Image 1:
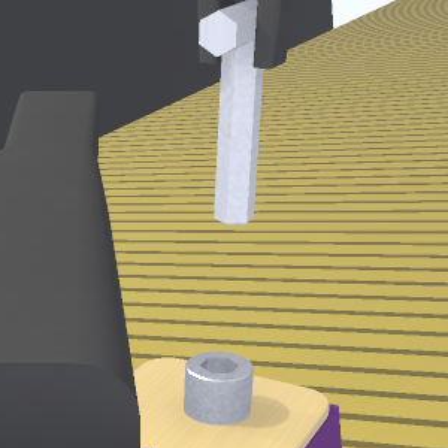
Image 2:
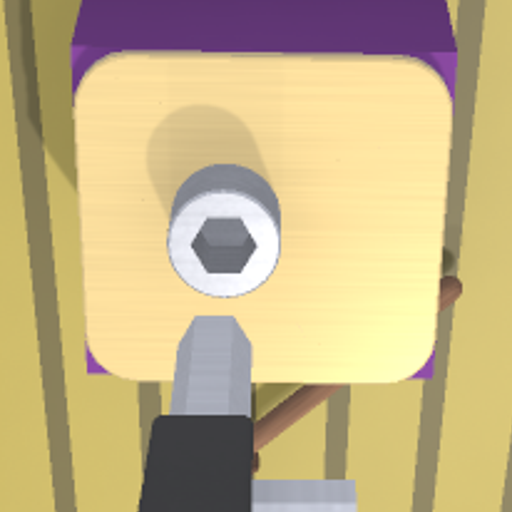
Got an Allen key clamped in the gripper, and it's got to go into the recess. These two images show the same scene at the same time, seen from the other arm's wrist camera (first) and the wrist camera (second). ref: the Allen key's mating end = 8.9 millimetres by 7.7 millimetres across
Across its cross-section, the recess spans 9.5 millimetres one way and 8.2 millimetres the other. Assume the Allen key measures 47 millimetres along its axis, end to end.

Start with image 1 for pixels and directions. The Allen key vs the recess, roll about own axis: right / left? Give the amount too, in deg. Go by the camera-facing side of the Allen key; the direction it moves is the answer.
1° right

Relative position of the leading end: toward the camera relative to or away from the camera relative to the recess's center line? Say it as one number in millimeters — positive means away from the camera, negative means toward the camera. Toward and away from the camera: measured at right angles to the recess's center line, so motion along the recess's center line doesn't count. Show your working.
Image 1: leading end at (233, 220), recess at (219, 365)
Image 2: leading end at (215, 343), recess at (223, 245)
Let g be the gap along the axis, d the offset away from image 1's camera, and s the offset to the right in image 1
s ≈ 1.4 mm
In image 1 it looks 32.4 mm out along the axis: 0.9 g + 0.43 d = 32.4
In image 2 it looks -0.2 mm across the axis (right is positive): -0.9 d - 0.43 s = -0.2
Solving: g = 36.2 mm, d = -0.4 mm
=> -0.4

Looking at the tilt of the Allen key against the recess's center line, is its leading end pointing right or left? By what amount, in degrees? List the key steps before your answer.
Leading end at (233, 220)
30 mm back along its center line: (241, 84)
If it were straight, that would be at (241, 84)
The difference has a component of 0.0 px right
At about 4.77 px/mm, that's 0.0 / 4.77 = 0.0 mm
Its tail end leans asin(0.0 / 30) = 0° that way
=> 0°

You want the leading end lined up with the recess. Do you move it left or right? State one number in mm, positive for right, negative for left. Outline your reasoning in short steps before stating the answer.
Leading end at (233, 220), recess at (219, 365)
Gap along the axis ≈ 36.2 mm
Pushed straight in, it lands at (225, 366)
Its miss has a component of 6.1 px right
Scale that way ≈ 4.25 px/mm
Offset = 6.1 / 4.25 = 1.4 mm
=> -1.4

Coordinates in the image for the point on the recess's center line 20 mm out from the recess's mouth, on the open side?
(223, 286)

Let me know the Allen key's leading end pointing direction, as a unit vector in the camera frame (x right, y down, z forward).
[-0.01, 0.90, 0.43]

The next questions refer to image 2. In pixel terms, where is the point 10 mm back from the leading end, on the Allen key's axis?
(212, 379)

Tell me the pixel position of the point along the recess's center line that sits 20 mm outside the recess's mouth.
(219, 301)

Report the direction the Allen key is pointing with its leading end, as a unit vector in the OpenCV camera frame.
[0.00, -0.51, 0.86]

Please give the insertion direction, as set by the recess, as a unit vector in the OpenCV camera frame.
[0.00, -0.51, 0.86]

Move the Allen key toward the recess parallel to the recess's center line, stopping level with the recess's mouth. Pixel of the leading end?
(223, 235)
